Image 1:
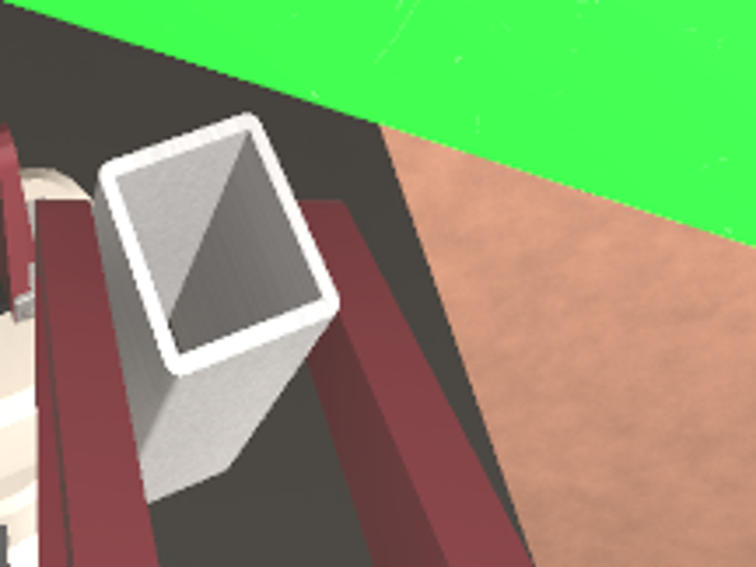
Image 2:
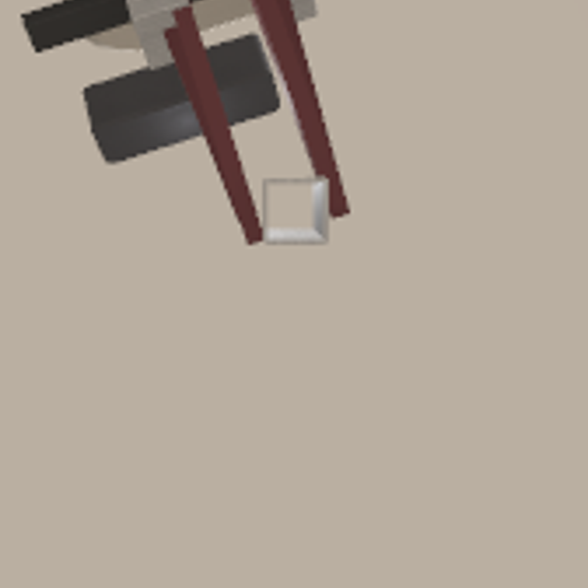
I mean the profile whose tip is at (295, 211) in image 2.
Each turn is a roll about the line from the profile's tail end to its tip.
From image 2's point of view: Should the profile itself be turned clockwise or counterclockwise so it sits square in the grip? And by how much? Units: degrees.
Counterclockwise, 17°
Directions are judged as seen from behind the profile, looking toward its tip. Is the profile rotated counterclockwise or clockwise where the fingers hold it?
Counterclockwise
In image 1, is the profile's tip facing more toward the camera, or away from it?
Away
